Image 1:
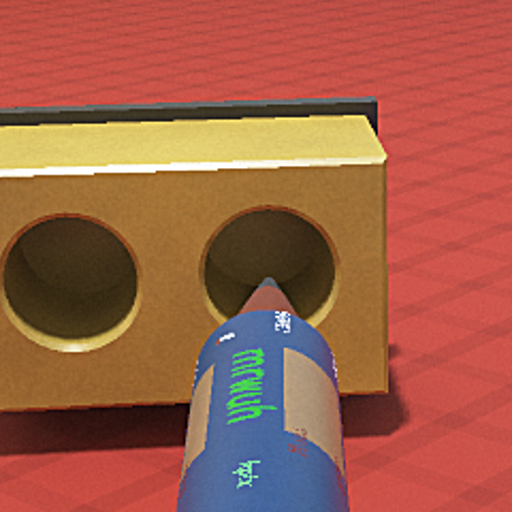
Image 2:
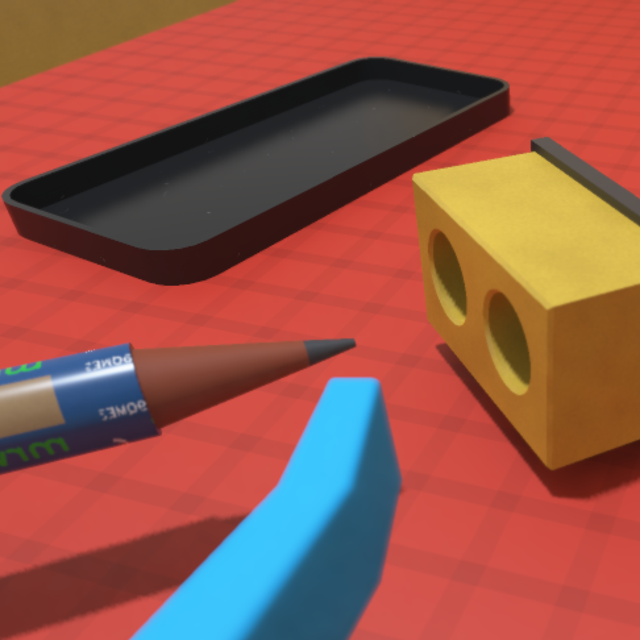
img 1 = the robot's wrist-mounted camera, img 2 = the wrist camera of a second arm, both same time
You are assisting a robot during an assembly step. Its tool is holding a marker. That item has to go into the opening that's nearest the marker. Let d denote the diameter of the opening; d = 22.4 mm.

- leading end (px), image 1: (268, 283)
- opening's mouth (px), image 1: (270, 275)
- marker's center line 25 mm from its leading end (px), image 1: (267, 339)
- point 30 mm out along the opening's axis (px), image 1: (280, 333)
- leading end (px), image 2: (355, 342)
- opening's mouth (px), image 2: (505, 342)
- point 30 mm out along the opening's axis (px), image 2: (377, 378)
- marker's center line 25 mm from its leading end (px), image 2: (226, 371)
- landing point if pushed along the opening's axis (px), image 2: (501, 304)
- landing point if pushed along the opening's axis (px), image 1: (258, 224)
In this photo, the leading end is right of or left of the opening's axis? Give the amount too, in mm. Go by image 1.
0.4 mm left
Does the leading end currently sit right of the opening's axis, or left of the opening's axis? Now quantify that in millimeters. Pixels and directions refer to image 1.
0.4 mm left
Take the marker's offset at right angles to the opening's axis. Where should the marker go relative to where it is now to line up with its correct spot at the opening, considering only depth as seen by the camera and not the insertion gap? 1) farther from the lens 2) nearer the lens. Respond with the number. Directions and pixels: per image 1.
1
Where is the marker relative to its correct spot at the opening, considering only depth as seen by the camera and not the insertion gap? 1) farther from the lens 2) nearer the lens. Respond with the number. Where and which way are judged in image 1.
2
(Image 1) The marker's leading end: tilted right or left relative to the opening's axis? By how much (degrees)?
3 deg right
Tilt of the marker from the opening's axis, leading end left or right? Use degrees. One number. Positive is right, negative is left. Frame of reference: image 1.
3
